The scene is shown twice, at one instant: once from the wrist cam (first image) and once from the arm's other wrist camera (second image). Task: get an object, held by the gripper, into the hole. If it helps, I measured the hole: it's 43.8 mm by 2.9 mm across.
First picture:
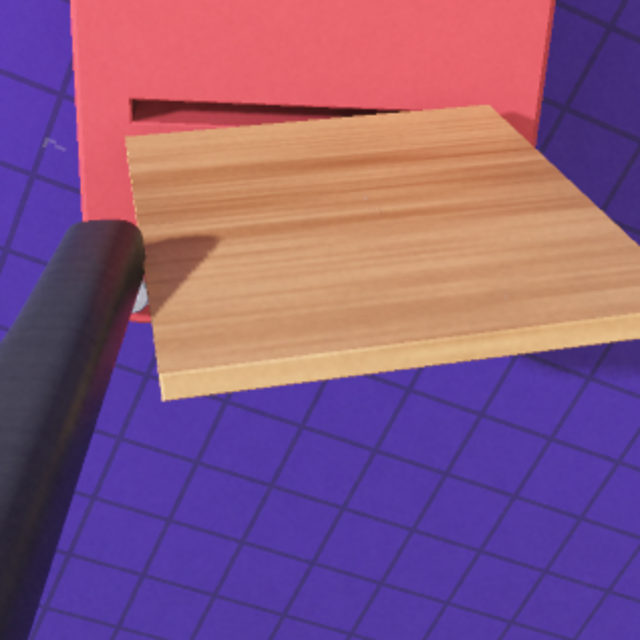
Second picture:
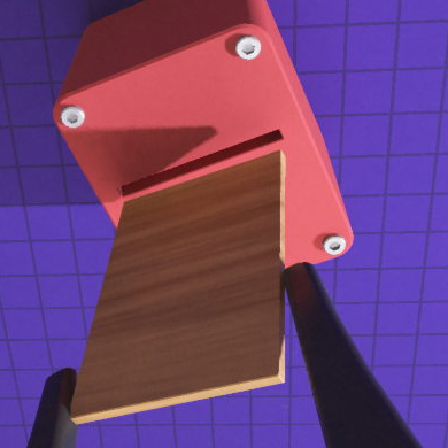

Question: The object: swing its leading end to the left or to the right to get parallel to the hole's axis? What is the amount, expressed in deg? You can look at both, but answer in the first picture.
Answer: right, 9°
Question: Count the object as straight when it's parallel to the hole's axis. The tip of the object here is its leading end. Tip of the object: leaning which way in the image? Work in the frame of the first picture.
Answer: Left
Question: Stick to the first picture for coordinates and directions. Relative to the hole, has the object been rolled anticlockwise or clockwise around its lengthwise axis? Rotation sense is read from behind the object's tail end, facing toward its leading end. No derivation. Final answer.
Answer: anticlockwise
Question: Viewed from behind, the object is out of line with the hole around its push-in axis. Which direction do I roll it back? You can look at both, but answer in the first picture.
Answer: Clockwise
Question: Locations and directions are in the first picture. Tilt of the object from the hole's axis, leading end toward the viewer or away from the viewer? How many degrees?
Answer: away, 6°
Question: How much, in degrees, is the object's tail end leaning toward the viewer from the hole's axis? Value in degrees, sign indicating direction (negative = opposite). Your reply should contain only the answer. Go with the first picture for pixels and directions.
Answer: 6
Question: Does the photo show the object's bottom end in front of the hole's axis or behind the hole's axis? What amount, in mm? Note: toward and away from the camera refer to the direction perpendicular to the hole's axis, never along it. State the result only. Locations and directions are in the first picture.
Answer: in front, 1.1 mm
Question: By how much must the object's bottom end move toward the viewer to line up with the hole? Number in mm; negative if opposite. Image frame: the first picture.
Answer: -1.1
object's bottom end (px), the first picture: (312, 129)
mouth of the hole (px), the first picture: (314, 118)
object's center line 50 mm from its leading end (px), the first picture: (415, 304)
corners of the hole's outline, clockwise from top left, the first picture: (131, 100), (492, 115), (489, 136), (132, 122)
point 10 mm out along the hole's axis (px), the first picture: (315, 152)
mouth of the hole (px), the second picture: (198, 164)
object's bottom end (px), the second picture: (201, 179)
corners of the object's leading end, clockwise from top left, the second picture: (124, 201), (280, 148), (285, 156), (128, 207)
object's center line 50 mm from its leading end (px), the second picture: (175, 358)
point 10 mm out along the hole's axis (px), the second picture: (198, 186)
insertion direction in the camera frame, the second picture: [0.05, -0.42, 0.91]
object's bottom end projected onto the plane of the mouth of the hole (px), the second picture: (201, 167)
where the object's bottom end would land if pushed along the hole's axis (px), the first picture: (311, 110)
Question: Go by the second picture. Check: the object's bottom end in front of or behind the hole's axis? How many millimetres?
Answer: behind, 0.9 mm
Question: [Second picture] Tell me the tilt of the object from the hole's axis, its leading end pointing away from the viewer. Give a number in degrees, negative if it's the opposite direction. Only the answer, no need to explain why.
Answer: -9
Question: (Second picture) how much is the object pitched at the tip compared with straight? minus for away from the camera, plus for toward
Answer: +9°
